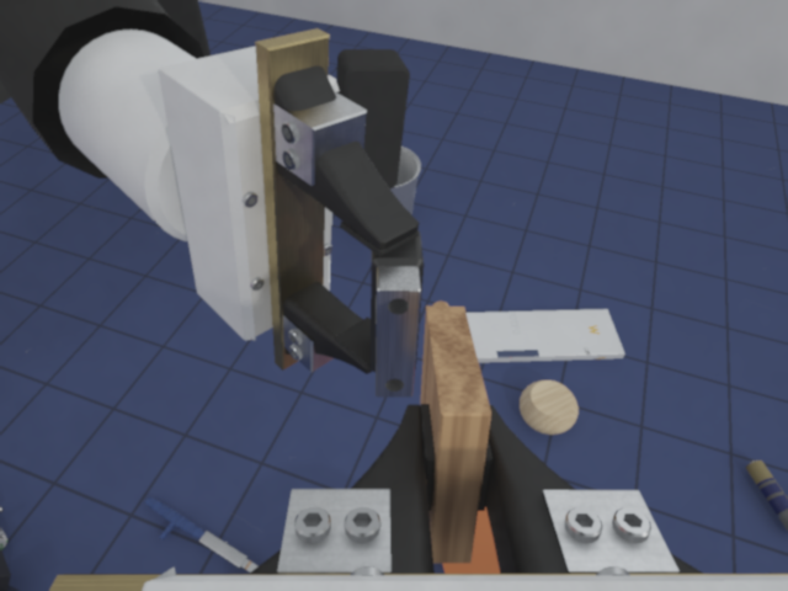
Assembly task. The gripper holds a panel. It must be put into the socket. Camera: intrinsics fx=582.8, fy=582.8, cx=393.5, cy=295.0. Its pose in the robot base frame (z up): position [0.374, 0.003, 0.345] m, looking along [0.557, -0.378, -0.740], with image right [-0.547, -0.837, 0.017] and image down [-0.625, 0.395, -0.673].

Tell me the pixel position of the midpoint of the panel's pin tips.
(436, 355)
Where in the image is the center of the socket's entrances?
(396, 348)
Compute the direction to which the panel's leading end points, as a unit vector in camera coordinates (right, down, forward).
[-0.02, -0.48, 0.88]
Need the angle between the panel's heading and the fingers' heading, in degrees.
0°
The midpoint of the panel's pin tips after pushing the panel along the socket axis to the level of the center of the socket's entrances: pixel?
(435, 347)
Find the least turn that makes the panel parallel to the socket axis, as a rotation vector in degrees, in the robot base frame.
[-5, -9, 0]
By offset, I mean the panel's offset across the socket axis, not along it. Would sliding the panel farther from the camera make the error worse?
Yes
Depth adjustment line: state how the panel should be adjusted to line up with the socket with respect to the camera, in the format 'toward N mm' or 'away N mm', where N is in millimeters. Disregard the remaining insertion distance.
toward 0.9 mm
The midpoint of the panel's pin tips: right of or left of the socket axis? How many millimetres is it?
right, 10.6 mm
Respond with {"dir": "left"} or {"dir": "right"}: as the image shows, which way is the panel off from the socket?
{"dir": "right"}
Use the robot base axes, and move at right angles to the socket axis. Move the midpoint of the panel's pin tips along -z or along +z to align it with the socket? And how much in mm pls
-z, 0.1 mm
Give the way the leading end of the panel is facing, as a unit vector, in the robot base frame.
[0.80, -0.50, -0.33]
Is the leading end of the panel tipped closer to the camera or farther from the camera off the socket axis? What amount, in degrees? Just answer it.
farther, 10°
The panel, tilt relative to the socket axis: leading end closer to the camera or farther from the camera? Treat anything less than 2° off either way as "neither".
farther
